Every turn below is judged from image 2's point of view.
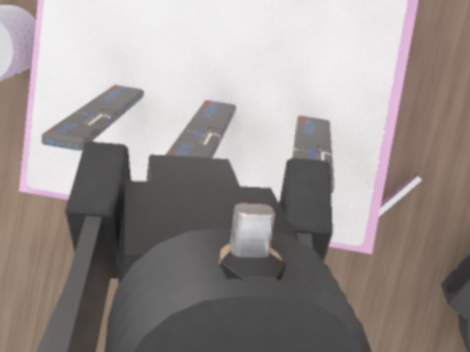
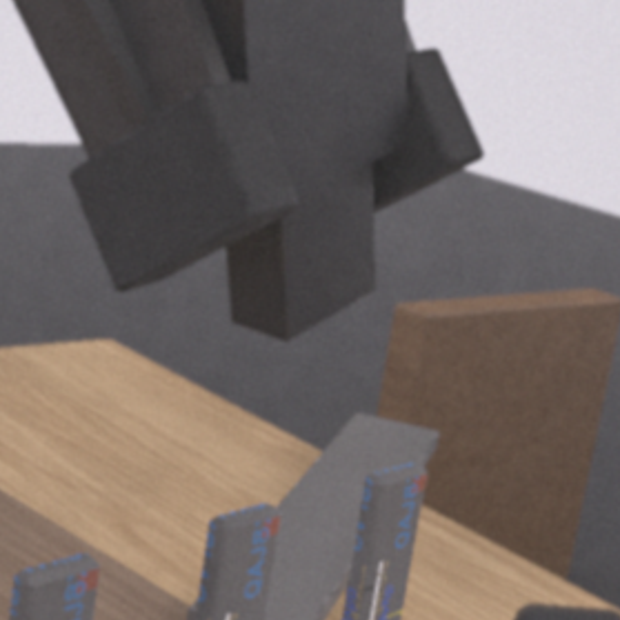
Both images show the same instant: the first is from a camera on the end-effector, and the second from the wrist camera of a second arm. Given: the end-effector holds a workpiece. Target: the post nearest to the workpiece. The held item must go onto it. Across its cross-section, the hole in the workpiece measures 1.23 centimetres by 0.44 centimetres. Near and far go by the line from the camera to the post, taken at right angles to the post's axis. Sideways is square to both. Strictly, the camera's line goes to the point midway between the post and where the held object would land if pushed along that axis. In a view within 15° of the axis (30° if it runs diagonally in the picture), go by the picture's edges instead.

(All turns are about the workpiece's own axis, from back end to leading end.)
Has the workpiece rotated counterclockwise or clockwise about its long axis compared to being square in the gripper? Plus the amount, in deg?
Clockwise, 3°
